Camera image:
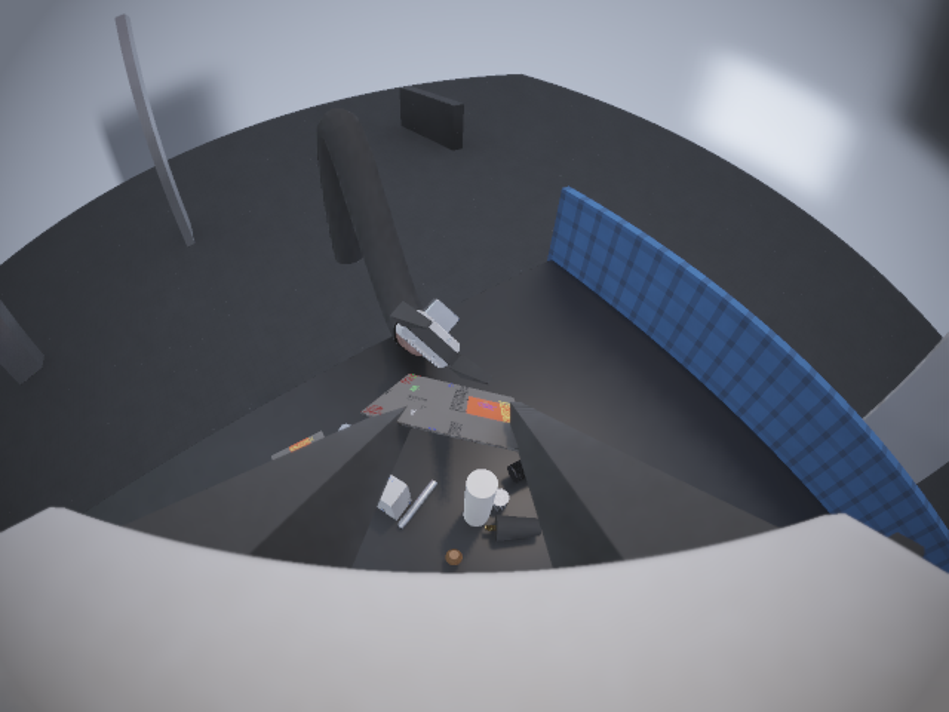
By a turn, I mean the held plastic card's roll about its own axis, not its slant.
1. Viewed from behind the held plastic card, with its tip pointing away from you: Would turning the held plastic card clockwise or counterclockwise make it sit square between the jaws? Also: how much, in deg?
counterclockwise, 13.9°
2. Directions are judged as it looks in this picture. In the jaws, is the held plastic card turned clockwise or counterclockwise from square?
clockwise
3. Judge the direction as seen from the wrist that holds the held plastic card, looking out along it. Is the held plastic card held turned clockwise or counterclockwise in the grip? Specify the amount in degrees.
clockwise, 13.9°
